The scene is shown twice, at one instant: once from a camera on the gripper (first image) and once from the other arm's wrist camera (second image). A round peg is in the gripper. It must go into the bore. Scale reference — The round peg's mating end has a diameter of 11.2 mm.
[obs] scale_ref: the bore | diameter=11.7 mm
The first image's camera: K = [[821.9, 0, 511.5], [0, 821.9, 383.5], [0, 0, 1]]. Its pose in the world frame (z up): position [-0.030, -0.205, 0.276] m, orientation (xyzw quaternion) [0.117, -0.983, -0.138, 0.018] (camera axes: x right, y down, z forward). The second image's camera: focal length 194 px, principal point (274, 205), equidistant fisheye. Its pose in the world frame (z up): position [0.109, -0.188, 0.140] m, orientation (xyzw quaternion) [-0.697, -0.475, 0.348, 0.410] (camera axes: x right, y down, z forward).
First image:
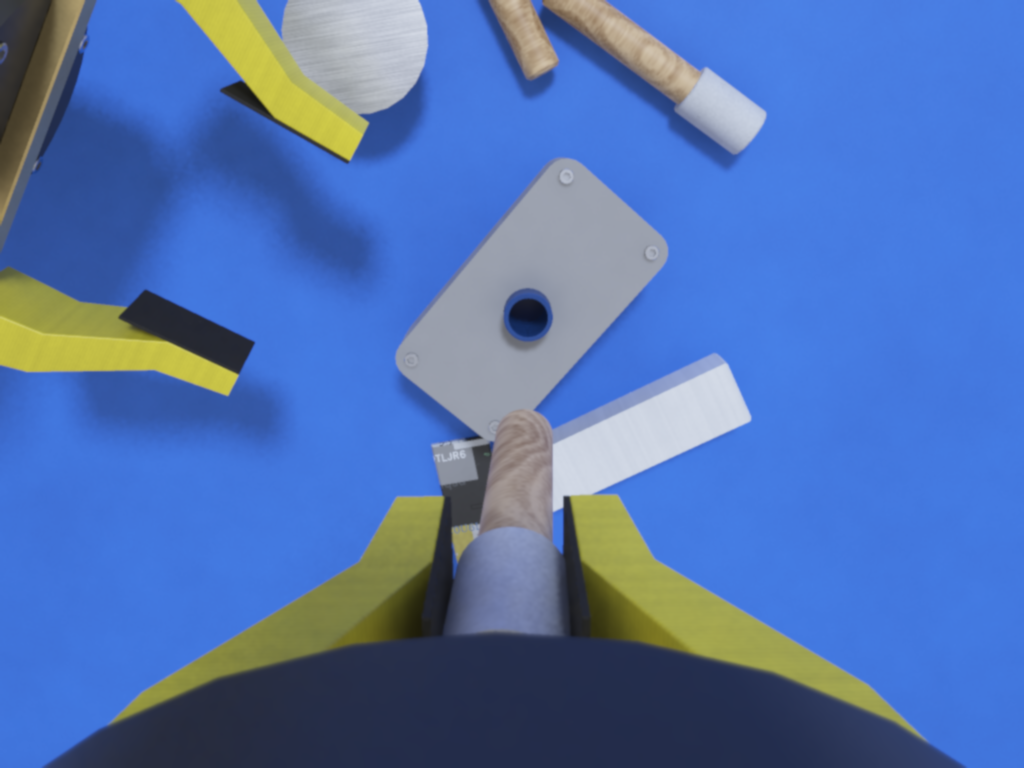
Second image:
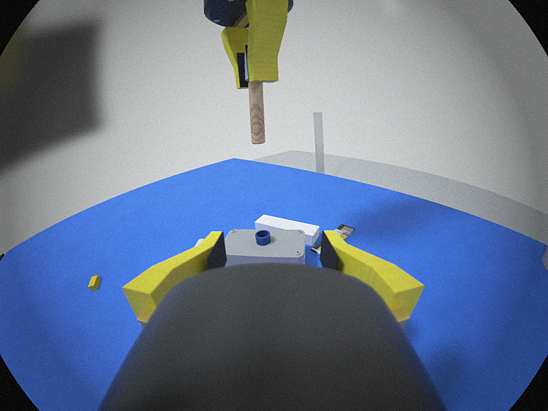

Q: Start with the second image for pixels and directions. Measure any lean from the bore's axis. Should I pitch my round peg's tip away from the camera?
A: No.
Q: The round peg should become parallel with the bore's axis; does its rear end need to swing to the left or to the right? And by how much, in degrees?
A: Left, 3 degrees
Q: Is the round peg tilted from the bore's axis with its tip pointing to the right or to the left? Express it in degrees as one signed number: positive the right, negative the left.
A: -3
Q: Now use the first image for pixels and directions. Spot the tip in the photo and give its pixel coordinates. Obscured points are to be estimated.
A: (524, 434)
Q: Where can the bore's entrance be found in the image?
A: (528, 317)
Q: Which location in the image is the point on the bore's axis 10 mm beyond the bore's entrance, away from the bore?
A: (529, 324)
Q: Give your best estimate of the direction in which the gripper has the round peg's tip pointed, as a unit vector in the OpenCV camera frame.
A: [0.05, -0.32, 0.95]
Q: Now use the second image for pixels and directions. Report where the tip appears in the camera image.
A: (258, 143)
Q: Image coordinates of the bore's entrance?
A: (262, 233)
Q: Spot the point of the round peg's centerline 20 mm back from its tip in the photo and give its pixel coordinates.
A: (257, 118)
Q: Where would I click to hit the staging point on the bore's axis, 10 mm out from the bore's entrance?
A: (261, 224)
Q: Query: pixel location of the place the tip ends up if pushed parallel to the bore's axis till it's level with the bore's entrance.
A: (269, 232)
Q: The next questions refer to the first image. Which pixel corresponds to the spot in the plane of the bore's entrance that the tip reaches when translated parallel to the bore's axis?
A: (519, 338)
